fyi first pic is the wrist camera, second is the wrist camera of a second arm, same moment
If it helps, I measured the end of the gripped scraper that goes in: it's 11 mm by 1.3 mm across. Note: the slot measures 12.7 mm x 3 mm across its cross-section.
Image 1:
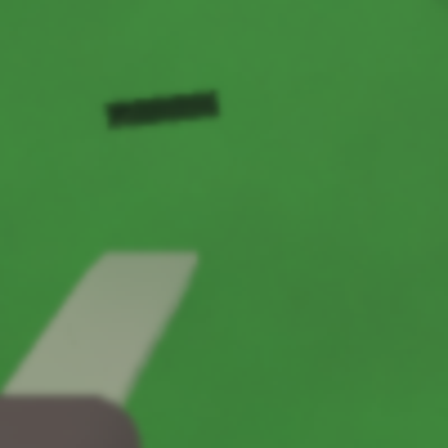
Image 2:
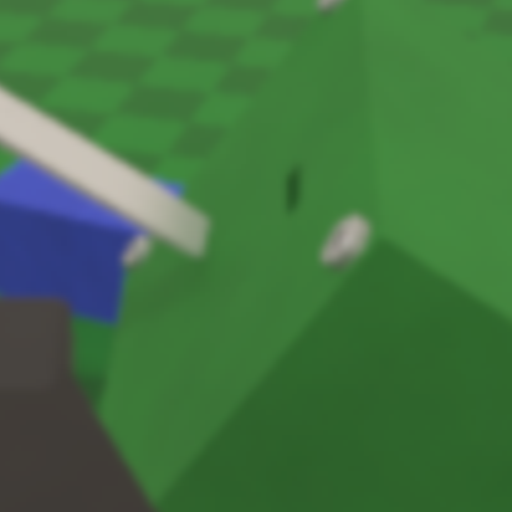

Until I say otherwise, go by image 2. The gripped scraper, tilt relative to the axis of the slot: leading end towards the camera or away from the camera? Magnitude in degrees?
1.8 degrees towards
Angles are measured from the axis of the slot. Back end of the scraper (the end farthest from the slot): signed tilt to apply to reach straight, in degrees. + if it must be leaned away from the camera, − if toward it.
-1.8°
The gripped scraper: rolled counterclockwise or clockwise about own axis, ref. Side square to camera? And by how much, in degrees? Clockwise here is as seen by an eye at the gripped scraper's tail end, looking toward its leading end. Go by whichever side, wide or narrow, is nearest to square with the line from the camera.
Unclear from this view: somewhere between 38.0 degrees clockwise and 6.0 degrees clockwise. I'd look again from closer, or from another side.
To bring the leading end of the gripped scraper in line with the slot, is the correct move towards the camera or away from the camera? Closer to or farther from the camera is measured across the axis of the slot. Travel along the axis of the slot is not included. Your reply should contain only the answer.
towards
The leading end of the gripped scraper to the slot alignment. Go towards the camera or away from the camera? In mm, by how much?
8.6 mm towards
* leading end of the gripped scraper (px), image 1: [152, 255]
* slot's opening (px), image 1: [162, 110]
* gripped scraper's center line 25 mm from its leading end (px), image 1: [110, 322]
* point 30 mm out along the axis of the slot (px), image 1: [116, 164]
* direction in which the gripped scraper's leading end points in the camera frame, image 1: [0.02, -0.39, 0.92]
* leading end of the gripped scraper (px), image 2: [203, 239]
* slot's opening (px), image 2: [292, 190]
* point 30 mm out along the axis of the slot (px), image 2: [114, 75]
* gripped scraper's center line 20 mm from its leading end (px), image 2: [86, 169]
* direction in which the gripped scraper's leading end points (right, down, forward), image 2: [0.85, 0.49, 0.21]
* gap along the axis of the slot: 5.0 mm
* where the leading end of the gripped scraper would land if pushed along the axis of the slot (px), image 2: [232, 257]
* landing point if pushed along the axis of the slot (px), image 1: [159, 244]
